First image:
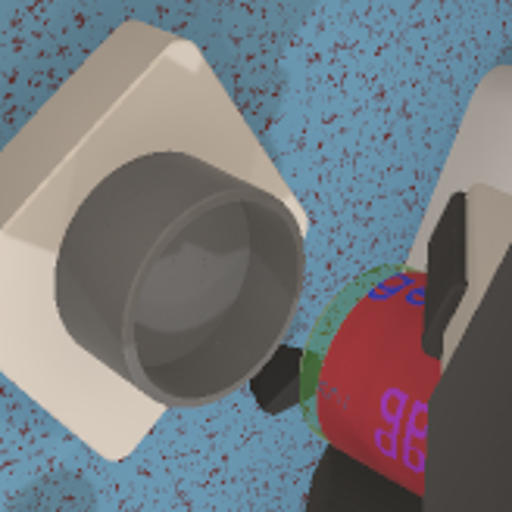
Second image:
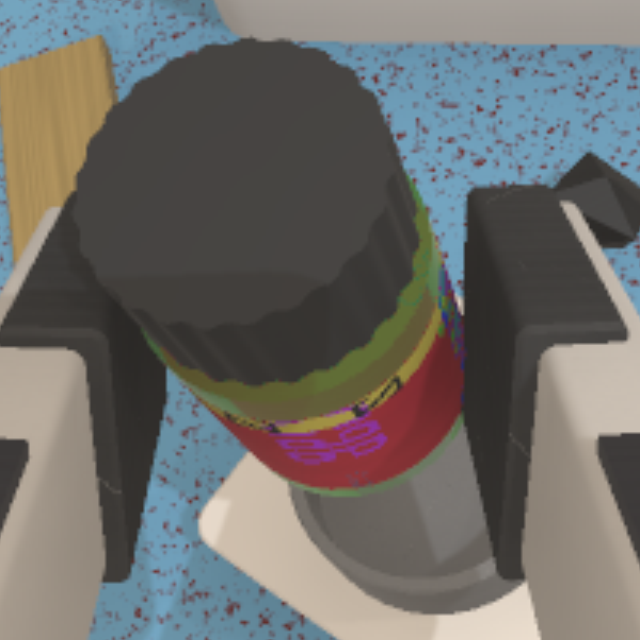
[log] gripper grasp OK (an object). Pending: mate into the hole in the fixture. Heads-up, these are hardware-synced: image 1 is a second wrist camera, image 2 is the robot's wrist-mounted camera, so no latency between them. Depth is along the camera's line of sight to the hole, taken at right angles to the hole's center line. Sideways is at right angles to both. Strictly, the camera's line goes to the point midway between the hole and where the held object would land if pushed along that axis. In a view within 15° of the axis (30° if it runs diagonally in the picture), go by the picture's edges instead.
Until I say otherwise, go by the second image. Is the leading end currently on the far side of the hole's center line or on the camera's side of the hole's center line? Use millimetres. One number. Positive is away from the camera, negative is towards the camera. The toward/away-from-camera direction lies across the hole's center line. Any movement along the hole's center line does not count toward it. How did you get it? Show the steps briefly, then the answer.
The second image: leading end at (355,385), hole at (424,456)
The first image: leading end at (358,348), hole at (220,302)
Let g be the gap along the axis, d the offset away from the second image's camera, and s the offset to the right in the second image
s ≈ -3.4 mm
In the second image it looks 10.0 mm out along the axis: 0.31 g + 0.95 d + 0.03 s = 10.0
In the first image it looks 18.7 mm out along the axis: 0.75 g + 0.45 d + 0.49 s = 18.7
Solving: g = 25.8 mm, d = 2.2 mm
Answer: 2.2
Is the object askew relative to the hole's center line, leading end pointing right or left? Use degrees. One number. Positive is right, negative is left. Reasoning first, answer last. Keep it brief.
Leading end at (355,385)
30 mm back along its center line: (284,268)
If it were straight, that would be at (291,265)
The difference has a component of 7.4 px left
At about 11.86 px/mm, that's 7.4 / 11.86 = 0.6 mm
Its rear end leans asin(0.6 / 30) = 1° that way, so its leading end points right
Answer: 1
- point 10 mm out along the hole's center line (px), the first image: (266,329)
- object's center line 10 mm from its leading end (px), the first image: (415,377)
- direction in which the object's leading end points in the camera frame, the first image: [-0.79, -0.26, 0.56]
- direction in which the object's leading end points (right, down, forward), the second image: [0.24, 0.56, 0.79]
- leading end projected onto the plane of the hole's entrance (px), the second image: (392,453)
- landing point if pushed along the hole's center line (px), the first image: (230,277)
